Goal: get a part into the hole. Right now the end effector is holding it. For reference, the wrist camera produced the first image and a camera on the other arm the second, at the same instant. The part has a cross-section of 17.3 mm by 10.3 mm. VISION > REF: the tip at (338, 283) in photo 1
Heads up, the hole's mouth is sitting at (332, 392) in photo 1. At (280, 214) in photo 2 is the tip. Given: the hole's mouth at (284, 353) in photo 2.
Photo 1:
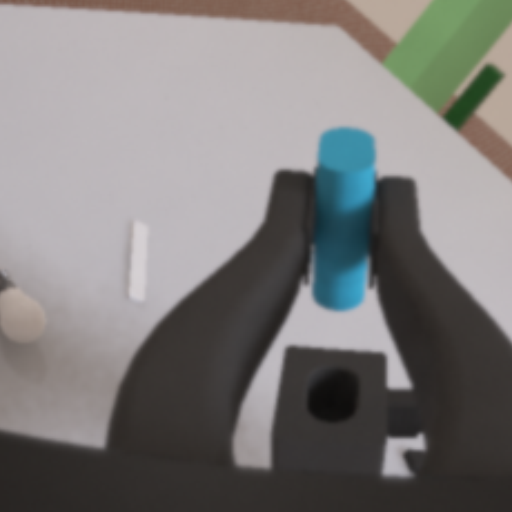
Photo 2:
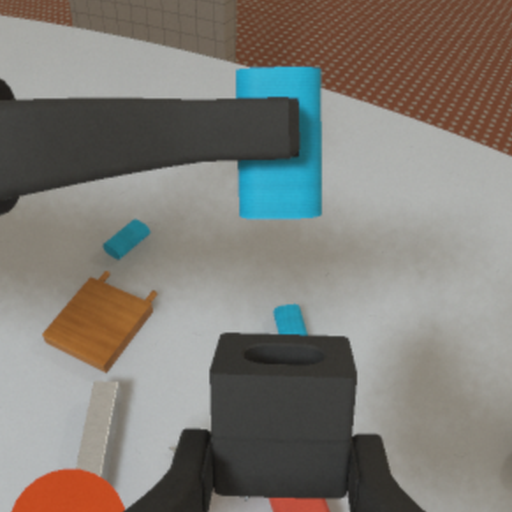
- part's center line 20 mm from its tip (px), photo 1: (343, 198)
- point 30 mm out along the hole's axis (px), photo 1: (339, 285)
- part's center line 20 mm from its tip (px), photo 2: (279, 119)
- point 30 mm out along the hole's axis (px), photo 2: (288, 221)
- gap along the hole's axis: 3.14 cm
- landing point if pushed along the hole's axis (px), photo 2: (277, 352)
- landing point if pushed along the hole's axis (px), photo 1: (331, 397)
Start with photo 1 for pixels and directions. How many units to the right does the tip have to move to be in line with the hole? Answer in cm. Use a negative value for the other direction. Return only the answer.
+0.02
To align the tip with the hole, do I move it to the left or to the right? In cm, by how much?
0.02 cm right
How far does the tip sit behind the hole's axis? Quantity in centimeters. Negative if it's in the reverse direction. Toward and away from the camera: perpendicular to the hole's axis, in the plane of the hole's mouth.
-0.16
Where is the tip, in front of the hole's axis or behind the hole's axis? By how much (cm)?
0.16 cm in front
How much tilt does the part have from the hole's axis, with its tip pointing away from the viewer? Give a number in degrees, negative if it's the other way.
+2.6
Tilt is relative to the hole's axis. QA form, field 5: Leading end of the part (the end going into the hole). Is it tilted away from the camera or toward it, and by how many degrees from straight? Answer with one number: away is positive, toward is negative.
2.6°
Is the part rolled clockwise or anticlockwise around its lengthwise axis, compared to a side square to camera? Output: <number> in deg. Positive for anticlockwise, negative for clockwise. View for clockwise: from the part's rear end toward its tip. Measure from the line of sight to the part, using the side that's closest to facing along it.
0.0
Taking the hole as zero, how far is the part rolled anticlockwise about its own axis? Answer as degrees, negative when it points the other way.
+0.8
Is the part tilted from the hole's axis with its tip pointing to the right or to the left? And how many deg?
0.3 degrees right
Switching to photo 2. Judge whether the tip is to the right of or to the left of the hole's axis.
left
